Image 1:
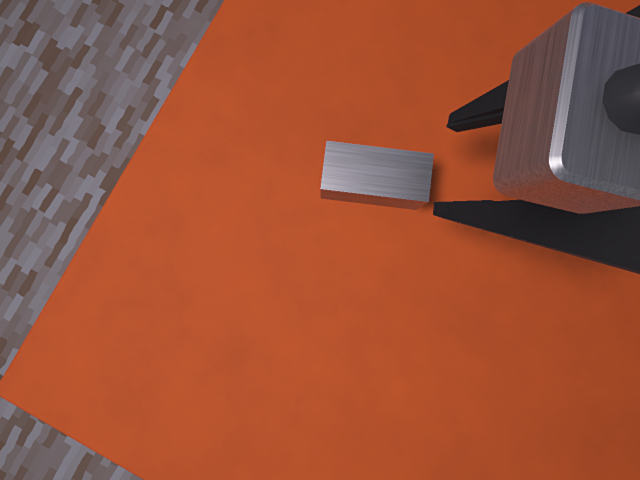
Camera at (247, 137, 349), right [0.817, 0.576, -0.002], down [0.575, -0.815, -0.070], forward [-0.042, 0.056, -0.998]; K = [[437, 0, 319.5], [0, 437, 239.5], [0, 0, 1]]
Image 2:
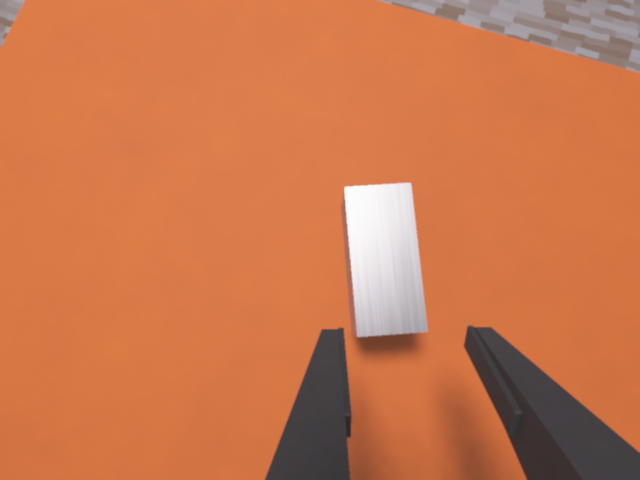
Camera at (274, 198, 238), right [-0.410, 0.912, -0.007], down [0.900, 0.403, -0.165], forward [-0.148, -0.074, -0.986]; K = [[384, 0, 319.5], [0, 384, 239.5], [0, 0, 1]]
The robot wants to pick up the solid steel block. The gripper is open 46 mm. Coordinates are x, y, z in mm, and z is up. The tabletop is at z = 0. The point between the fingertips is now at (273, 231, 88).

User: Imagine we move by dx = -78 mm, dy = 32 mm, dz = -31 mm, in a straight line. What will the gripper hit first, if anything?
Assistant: Nothing

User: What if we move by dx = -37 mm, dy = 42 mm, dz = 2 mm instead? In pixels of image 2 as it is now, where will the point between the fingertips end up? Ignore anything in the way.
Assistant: (543, 291)

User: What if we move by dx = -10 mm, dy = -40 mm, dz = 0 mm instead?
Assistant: (317, 269)
